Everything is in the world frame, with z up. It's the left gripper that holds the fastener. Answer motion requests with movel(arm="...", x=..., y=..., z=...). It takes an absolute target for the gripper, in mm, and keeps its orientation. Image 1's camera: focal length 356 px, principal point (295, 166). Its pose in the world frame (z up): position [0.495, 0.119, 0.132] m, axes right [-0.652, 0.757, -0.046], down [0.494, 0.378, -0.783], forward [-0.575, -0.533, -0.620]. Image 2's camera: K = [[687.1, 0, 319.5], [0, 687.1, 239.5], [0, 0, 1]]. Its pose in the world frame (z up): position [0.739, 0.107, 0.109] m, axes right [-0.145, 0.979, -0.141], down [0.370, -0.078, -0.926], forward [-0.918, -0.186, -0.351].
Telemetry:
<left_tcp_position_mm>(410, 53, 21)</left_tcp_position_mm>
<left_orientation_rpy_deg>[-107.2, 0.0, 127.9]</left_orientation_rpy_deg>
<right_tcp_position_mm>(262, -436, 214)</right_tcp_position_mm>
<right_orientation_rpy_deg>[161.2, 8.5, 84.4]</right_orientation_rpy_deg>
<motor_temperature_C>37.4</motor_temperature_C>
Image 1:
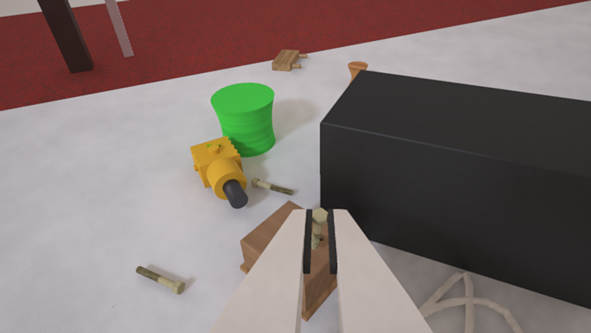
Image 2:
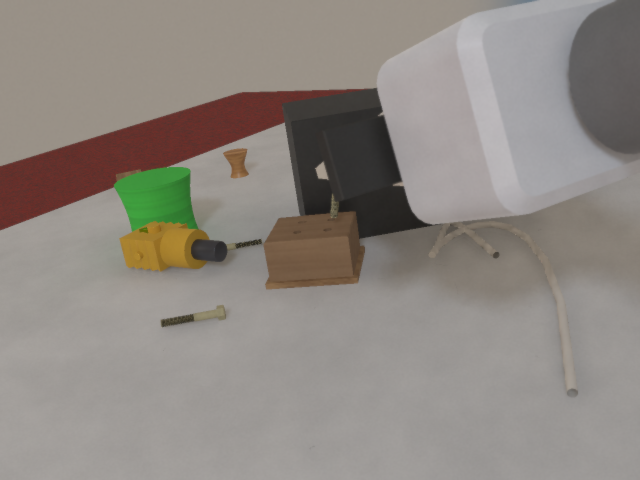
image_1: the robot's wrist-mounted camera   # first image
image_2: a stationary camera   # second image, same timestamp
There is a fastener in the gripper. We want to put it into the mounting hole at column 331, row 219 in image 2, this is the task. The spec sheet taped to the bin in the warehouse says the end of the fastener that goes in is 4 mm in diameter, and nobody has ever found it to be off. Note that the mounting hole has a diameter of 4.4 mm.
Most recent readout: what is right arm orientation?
[161.2, 8.5, 84.4]
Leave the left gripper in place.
movel(arm="left", x=410, y=53, z=21)
